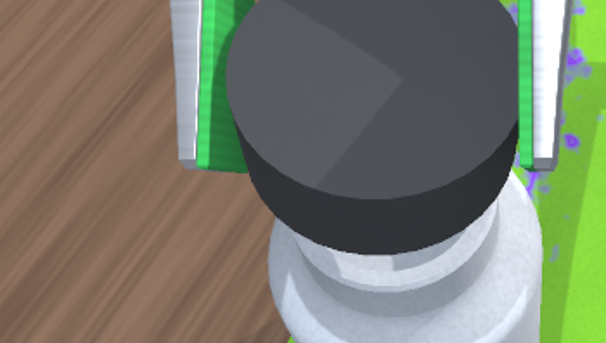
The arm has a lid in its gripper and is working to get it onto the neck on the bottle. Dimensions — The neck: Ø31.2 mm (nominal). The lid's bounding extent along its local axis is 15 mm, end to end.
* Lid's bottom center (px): (381, 129)
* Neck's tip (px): (391, 189)
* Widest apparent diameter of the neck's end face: 204 px
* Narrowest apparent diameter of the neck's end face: 179 px
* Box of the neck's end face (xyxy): [291, 104, 493, 286]
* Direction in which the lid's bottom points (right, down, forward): [-0.03, 0.58, 0.82]
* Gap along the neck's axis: 18.4 mm
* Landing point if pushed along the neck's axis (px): (395, 196)
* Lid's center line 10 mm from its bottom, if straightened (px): (371, 86)
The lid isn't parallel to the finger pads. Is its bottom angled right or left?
Left
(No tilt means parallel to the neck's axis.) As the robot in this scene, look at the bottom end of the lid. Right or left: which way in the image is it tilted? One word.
left
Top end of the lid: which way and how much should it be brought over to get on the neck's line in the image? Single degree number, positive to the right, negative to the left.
-5°
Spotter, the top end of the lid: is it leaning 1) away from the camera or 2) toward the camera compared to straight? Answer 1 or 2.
2
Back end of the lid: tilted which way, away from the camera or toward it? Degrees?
Toward the camera, 2°
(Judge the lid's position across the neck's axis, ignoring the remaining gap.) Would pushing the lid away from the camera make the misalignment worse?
No
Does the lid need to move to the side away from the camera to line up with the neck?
Yes
